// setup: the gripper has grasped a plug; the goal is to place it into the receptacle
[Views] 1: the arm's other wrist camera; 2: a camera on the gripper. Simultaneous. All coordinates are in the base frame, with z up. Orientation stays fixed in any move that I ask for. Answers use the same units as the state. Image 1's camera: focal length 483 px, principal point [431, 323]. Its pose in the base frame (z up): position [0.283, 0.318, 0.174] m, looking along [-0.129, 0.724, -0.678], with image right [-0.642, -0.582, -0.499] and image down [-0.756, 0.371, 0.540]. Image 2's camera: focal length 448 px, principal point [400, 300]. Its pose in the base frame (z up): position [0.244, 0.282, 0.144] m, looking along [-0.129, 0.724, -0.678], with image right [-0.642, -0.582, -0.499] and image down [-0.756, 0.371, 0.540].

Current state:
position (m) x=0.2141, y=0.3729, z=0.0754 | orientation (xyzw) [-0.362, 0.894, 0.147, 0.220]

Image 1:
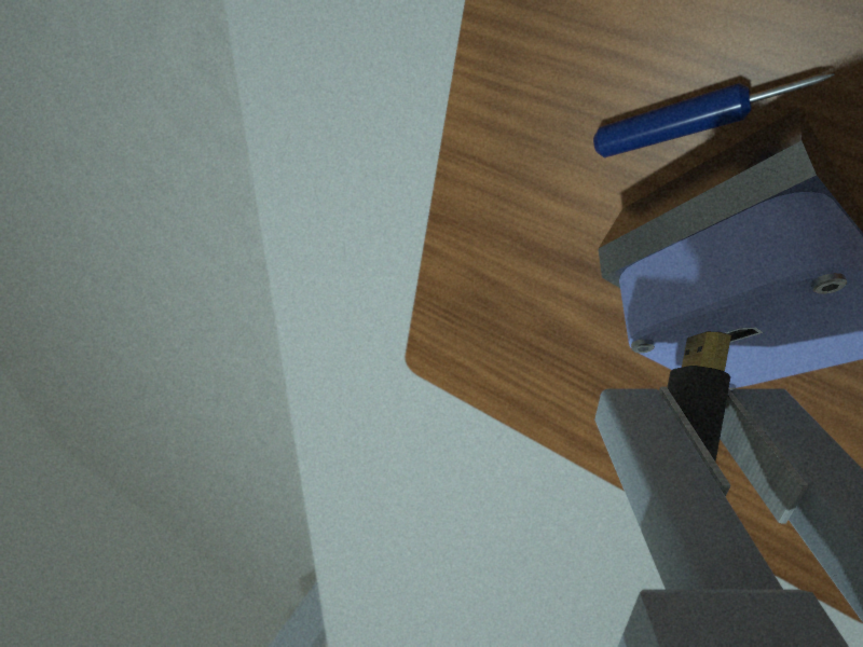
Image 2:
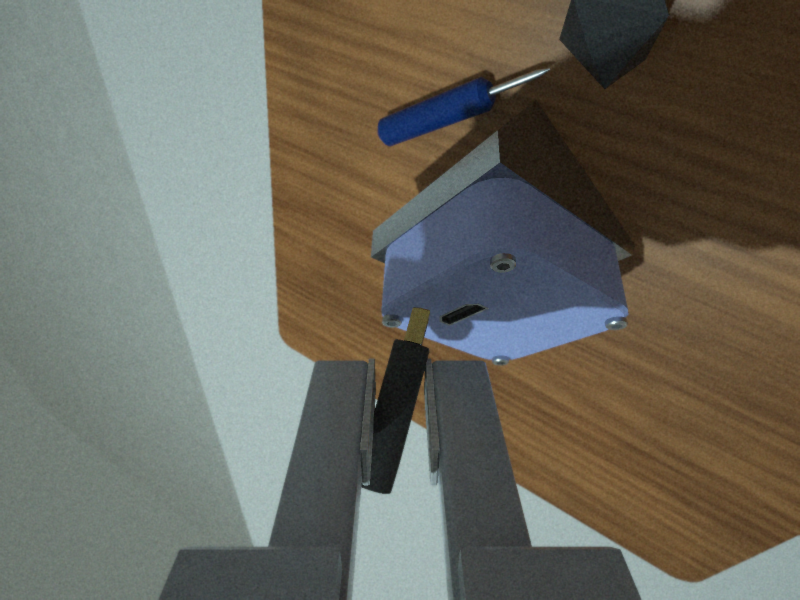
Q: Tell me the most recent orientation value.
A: [-0.362, 0.894, 0.147, 0.220]
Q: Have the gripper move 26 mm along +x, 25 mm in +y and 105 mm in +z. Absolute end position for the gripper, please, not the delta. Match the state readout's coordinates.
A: x=0.2401, y=0.3979, z=0.1804
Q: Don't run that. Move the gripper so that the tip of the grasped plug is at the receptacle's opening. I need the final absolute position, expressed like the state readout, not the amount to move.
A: x=0.2043, y=0.3751, z=0.0618
